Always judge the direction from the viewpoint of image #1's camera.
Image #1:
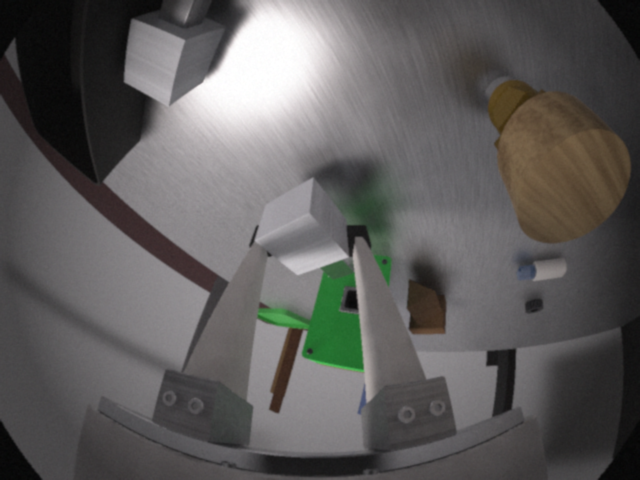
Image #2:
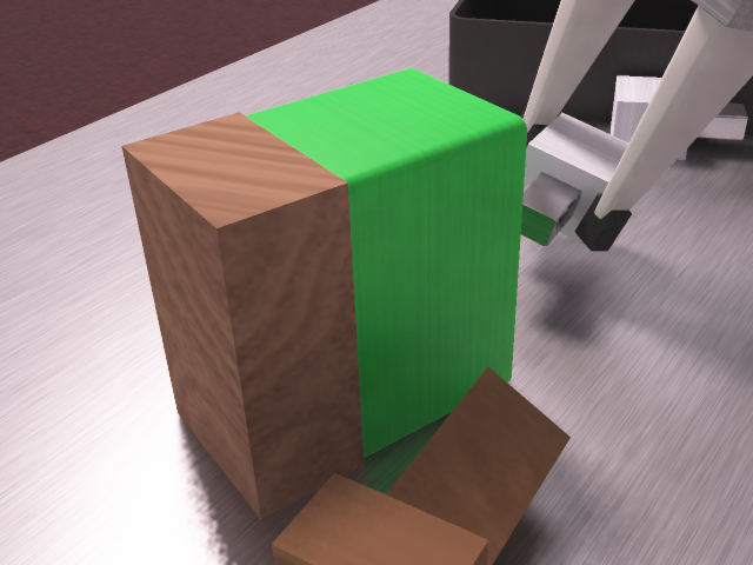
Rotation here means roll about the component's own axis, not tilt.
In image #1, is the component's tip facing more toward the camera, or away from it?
Away

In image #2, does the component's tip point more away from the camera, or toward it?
Toward
